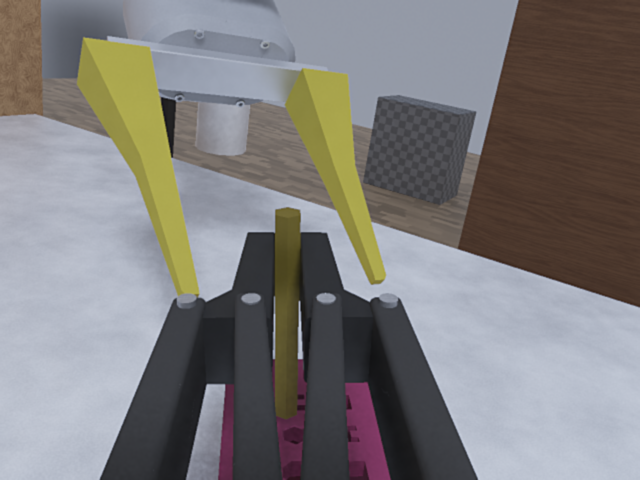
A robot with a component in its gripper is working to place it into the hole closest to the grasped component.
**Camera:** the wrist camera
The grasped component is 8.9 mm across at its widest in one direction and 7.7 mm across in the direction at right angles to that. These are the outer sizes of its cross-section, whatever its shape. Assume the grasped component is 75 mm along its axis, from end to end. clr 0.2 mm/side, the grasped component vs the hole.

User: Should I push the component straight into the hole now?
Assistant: Not yet. Swing the component's tail end 2.4° to the right and 2.9° away from the viewer, pivoting on its tip. Roll it 2.6° anticlockwise, as seen from its tail end. Shift the component 3.8 mm to the right. Then slide it straight in.
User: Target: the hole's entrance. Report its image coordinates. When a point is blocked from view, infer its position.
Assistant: [295, 434]
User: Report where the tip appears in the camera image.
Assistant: [285, 410]
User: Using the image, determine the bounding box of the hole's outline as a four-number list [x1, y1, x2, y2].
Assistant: [283, 426, 306, 443]
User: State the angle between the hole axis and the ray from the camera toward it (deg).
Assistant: 50.3
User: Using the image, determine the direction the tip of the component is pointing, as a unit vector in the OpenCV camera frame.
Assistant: [-0.03, 0.91, 0.40]
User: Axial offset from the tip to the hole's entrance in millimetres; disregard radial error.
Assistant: 10.1 mm
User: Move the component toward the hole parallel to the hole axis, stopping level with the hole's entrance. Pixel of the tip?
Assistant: [284, 434]
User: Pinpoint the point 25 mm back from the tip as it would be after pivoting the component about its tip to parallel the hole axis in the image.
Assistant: [289, 349]
